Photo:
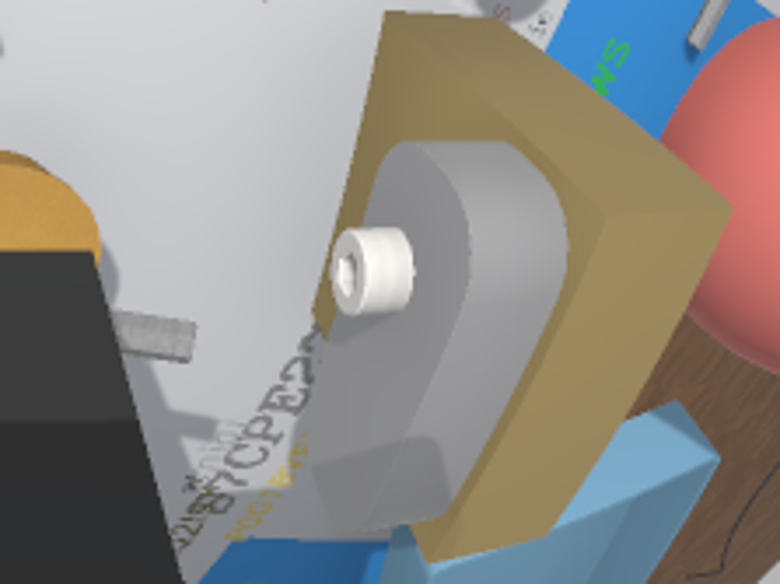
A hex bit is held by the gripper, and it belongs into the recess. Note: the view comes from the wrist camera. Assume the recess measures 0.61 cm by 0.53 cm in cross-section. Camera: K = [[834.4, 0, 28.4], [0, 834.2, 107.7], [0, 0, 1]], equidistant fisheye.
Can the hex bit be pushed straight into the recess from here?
No. Tilt the hex bit's back end 11 degrees down in the image and 14 degrees toward the camera, pivoting on its tip. Shift the hex bit 9 mm up in the image and 11 mm away from the camera. Then guide it straight in.
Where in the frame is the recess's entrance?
(347, 272)
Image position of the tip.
(194, 343)
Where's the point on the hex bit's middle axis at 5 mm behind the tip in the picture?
(154, 337)
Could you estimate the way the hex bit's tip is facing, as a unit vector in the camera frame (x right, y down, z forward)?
[0.97, 0.13, -0.22]
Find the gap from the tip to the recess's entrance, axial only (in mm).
26
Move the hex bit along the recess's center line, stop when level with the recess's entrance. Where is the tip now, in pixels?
(382, 331)
